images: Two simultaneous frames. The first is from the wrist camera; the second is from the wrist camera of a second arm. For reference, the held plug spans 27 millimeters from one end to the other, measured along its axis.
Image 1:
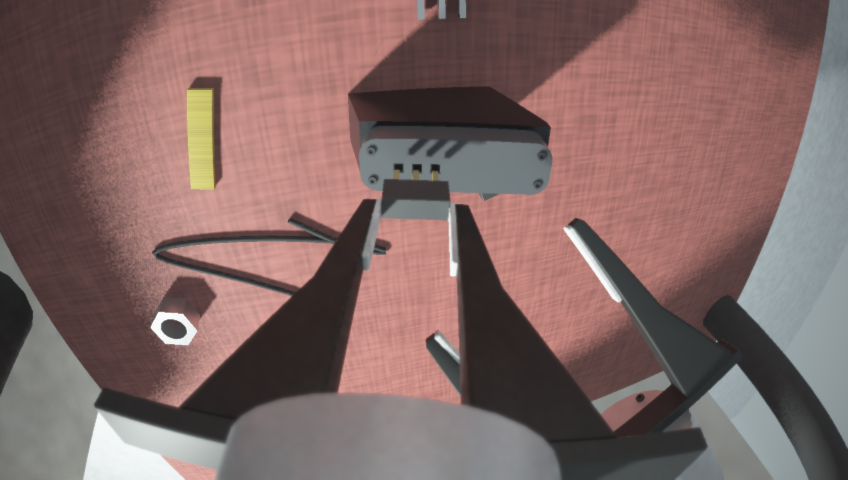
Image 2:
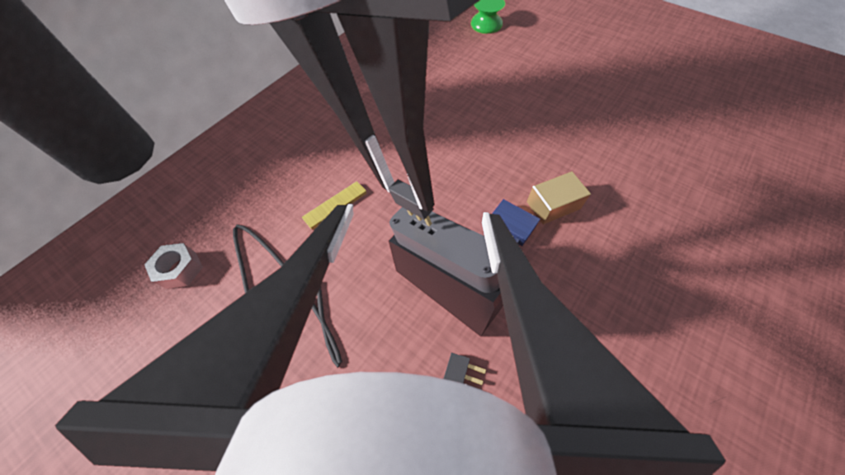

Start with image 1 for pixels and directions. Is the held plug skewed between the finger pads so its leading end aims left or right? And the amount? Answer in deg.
3 degrees left

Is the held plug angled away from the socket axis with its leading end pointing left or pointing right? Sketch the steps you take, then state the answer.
Leading end at (415, 173)
20 mm back along its center line: (415, 199)
If it were straight, that would be at (413, 195)
The difference has a component of 2.2 px right
At about 2.64 px/mm, that's 2.2 / 2.64 = 0.8 mm
Its back end leans asin(0.8 / 20) = 2° that way, so its leading end points left
Final answer: left

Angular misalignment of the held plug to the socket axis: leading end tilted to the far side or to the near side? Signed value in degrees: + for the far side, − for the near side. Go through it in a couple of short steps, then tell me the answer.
Leading end at (415, 173)
20 mm back along its center line: (415, 199)
If it were straight, that would be at (413, 195)
The difference has a component of 3.8 px to the far side
At about 2.32 px/mm, that's 3.8 / 2.32 = 1.6 mm
Its back end leans asin(1.6 / 20) = 5° that way, so its leading end points to the near side
Final answer: -5

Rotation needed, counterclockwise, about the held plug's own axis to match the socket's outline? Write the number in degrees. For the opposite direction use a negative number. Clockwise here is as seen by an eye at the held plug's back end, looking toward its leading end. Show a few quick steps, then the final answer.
Across its leading end, its midline runs from (393, 172) to (437, 173)
Matched to the socket, that would run from (393, 173) to (437, 173)
So it's rolled about 2° clockwise
Final answer: 2
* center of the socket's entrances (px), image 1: (417, 168)
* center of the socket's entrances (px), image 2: (422, 226)
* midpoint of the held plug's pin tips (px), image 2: (420, 219)
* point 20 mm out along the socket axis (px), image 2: (414, 205)
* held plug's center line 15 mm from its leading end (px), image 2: (413, 204)
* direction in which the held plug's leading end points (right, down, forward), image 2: [0.26, 0.54, 0.80]
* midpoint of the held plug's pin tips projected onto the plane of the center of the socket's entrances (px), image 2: (422, 225)
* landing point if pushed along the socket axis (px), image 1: (416, 166)
